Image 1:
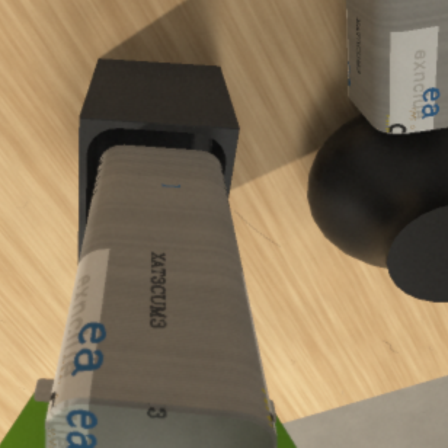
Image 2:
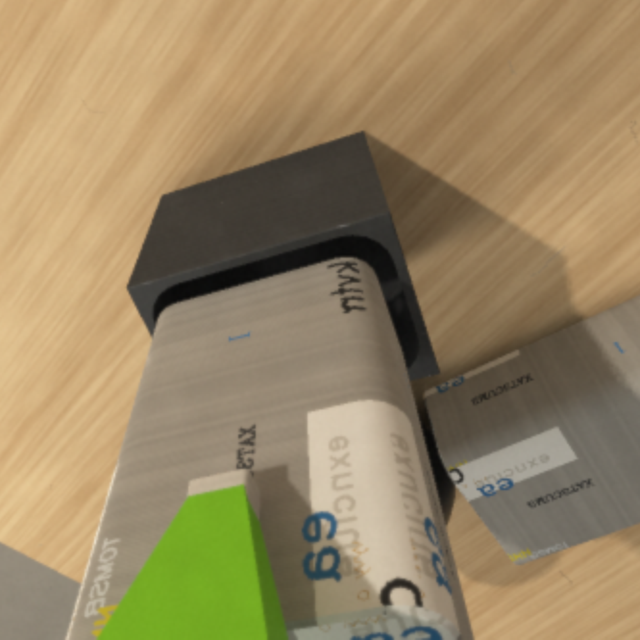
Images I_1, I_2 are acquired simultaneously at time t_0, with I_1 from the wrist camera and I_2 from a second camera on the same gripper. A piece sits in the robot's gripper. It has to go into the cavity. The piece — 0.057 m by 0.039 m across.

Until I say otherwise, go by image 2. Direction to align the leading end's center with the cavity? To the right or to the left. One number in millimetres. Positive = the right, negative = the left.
1

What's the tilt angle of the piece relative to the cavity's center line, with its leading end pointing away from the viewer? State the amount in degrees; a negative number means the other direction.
0.1

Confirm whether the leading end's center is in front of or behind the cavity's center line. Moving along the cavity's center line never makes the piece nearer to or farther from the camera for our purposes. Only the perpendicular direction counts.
behind

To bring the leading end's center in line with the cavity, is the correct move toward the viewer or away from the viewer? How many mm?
toward, 2 mm

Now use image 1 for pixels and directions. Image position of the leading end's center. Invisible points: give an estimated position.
(155, 220)

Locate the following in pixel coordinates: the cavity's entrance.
(151, 212)

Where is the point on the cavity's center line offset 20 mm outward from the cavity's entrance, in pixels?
(150, 253)

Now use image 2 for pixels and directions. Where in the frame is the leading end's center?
(279, 341)

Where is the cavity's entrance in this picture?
(285, 332)

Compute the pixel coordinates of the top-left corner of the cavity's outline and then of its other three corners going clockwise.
(139, 294), (381, 224), (428, 369), (204, 423)

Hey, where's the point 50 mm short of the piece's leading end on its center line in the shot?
(278, 509)

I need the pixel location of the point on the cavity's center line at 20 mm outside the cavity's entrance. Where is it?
(285, 386)

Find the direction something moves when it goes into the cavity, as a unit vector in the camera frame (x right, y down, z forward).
[0.07, -0.42, 0.91]

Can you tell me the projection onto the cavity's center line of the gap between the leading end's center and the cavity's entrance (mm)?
1 mm

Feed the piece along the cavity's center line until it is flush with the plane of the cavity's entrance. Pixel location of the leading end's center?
(279, 339)

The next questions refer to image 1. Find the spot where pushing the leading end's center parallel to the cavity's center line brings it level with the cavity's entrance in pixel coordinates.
(155, 218)
